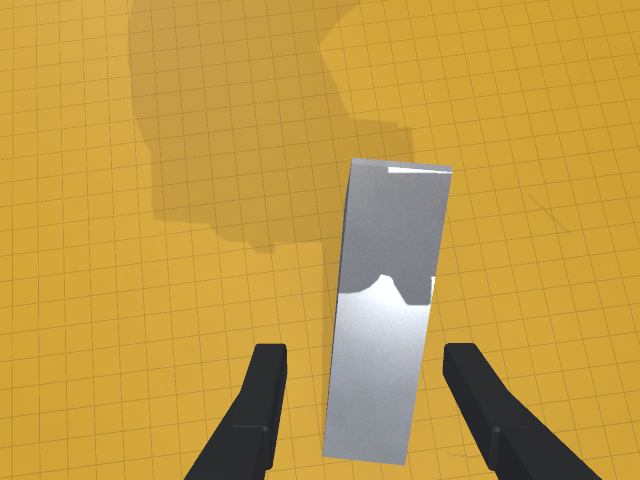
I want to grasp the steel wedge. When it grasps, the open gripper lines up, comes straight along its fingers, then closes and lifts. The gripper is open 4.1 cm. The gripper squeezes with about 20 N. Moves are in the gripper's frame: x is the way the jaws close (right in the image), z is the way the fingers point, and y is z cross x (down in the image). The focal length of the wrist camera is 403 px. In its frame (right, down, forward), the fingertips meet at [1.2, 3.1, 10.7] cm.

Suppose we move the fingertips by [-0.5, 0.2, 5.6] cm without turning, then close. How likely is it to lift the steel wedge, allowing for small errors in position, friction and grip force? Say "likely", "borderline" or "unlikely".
unlikely
